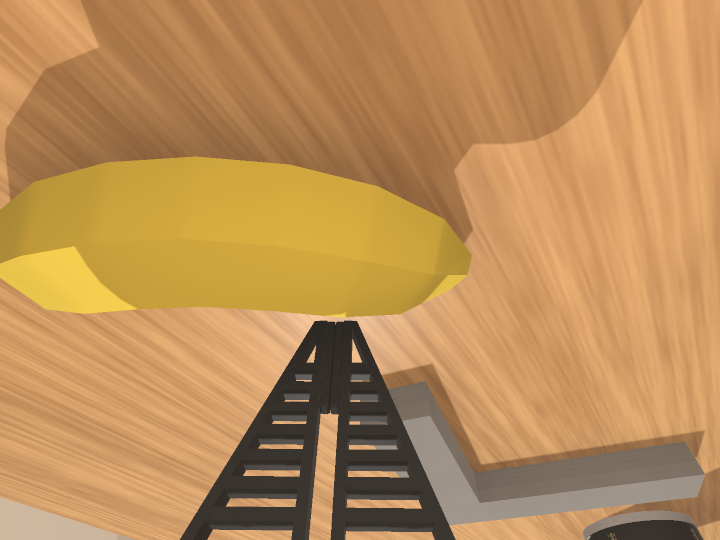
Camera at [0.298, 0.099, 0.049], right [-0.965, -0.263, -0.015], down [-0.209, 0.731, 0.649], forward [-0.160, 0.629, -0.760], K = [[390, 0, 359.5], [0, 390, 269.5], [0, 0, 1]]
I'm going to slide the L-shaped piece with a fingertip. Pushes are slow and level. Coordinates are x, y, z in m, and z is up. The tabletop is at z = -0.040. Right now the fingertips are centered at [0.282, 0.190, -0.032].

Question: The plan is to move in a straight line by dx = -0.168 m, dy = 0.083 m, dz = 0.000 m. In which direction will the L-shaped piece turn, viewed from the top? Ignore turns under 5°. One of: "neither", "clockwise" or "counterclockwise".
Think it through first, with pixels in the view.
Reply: The push goes from [336, 325] to [618, 490].
In the view, it goes mostly right.
The center of mass is at [502, 474].
The push's line passes above the center of mass.
Pushing right, above the center of mass, turns it clockwise.
Answer: clockwise

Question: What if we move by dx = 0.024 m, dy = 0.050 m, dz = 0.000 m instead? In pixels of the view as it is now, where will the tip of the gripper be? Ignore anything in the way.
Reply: [246, 397]

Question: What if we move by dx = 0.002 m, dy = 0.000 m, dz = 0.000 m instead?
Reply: [328, 324]
